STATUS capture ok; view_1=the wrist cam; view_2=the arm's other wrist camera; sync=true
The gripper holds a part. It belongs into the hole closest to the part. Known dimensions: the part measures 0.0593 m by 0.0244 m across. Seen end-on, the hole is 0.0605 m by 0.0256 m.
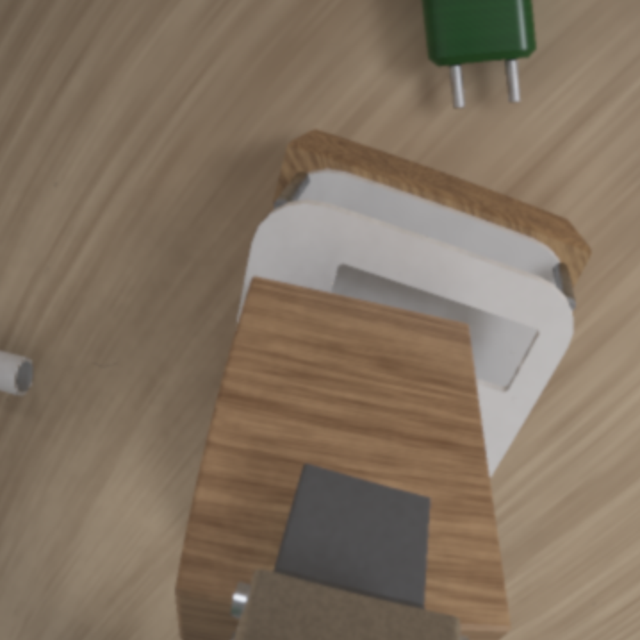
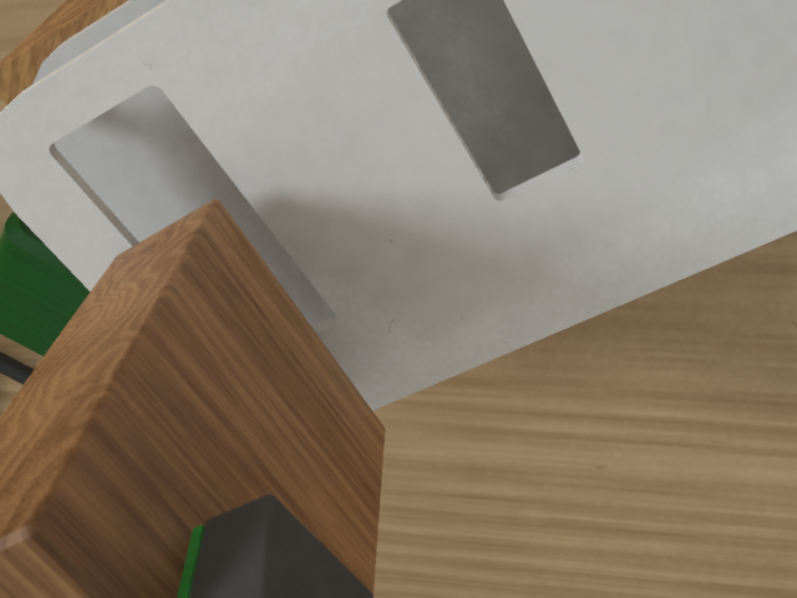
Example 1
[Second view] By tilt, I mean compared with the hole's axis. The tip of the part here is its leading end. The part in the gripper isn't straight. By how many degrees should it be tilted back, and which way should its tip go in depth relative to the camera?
7.6°, tip toward the camera
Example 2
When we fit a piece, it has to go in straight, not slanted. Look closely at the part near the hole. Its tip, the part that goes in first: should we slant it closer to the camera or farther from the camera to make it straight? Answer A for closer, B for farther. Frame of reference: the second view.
A
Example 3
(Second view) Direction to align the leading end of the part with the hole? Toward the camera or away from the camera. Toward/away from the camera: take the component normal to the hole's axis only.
Toward
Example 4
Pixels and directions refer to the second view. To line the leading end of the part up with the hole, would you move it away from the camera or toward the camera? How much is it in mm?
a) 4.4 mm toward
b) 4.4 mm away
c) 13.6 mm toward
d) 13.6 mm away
c
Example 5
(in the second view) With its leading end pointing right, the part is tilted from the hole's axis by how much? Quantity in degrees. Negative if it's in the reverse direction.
4.1
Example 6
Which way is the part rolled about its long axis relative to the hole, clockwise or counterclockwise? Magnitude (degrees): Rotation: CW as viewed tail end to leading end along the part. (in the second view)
1.0° counterclockwise
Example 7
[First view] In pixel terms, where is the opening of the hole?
(427, 331)
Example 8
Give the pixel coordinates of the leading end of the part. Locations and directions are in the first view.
(352, 332)
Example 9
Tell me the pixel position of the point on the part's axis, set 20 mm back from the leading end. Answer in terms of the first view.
(348, 384)
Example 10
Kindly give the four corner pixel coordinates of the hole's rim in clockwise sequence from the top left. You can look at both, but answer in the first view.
(338, 262), (541, 330), (506, 393), (318, 333)
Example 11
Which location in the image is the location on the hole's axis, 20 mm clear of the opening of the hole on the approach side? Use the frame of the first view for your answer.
(421, 375)
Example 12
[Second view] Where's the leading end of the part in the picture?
(256, 346)
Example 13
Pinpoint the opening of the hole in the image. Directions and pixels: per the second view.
(202, 240)
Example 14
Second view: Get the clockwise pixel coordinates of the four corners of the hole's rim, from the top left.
(44, 148), (155, 81), (340, 320), (240, 367)
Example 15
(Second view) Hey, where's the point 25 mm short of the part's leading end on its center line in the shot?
(232, 421)
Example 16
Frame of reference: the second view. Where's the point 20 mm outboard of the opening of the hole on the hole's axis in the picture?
(182, 301)
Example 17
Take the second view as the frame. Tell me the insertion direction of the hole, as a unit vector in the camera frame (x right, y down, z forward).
[0.00, -0.59, 0.81]
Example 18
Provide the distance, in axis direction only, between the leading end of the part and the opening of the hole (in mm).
11.2
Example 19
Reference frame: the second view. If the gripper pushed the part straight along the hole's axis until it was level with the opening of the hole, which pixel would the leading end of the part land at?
(263, 312)
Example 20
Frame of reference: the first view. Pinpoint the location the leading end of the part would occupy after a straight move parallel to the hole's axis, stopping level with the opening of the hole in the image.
(359, 310)
